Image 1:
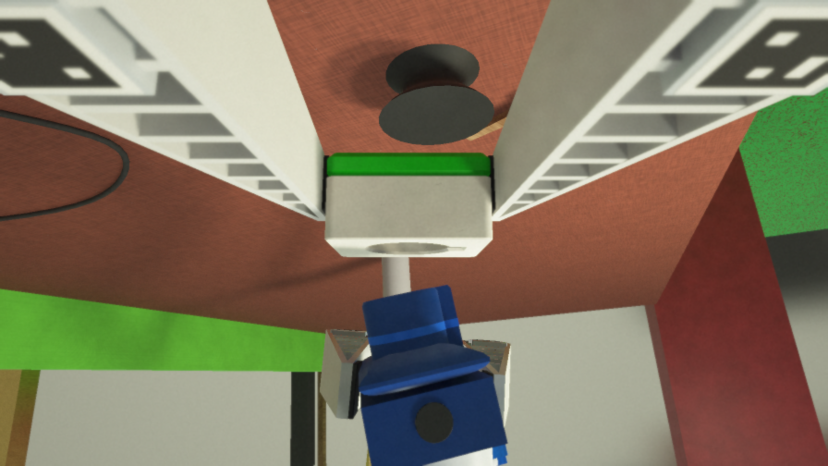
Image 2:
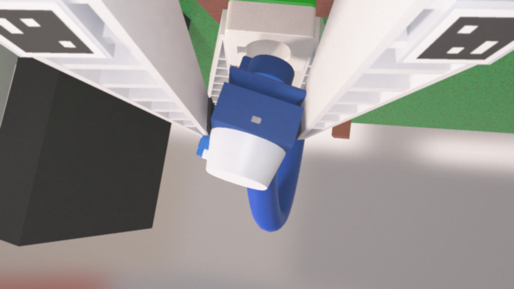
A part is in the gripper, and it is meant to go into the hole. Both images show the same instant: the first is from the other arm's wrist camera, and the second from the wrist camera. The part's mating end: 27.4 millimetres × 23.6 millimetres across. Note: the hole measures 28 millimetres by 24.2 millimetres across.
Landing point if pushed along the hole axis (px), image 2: (274, 44)
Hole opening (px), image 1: (408, 249)
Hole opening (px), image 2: (267, 52)
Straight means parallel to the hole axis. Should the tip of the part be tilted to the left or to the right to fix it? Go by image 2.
The tip should be tilted to the left.
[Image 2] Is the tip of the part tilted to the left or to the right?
The tip is tilted to the right.
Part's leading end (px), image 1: (399, 295)
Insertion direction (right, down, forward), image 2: [0.09, -0.97, 0.24]
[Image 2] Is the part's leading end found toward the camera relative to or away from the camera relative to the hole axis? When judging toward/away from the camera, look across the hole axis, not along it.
Toward
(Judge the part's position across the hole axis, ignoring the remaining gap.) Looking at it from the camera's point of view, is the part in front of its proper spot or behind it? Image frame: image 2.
front
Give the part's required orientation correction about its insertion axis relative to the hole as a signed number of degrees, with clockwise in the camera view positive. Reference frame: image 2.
-6°
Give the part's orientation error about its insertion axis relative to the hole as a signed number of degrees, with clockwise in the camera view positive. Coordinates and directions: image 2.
6°
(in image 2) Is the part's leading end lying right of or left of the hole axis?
Right
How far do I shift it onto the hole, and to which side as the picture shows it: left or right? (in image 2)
3.0 mm to the left
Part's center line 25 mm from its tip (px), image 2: (258, 112)
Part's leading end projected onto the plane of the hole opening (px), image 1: (399, 253)
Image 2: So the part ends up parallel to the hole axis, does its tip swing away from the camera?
No
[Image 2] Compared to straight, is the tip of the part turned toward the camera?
No
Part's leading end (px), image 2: (272, 67)
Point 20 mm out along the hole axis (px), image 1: (408, 318)
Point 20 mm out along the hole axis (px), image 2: (264, 87)
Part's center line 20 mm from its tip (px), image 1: (412, 360)
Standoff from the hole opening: 12.9 mm
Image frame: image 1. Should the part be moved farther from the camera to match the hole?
No
